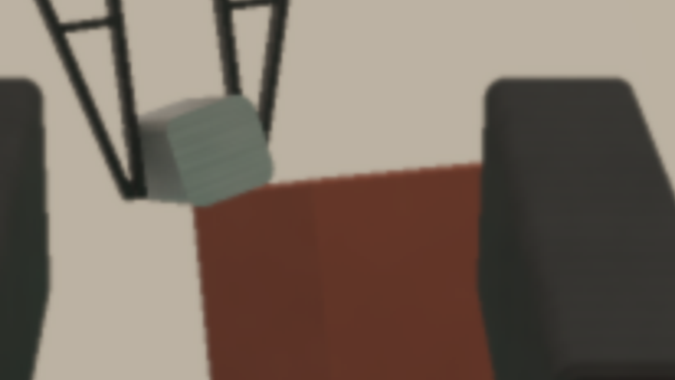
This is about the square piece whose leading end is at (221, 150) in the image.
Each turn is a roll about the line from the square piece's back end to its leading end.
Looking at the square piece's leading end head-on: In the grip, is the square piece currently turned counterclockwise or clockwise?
counterclockwise
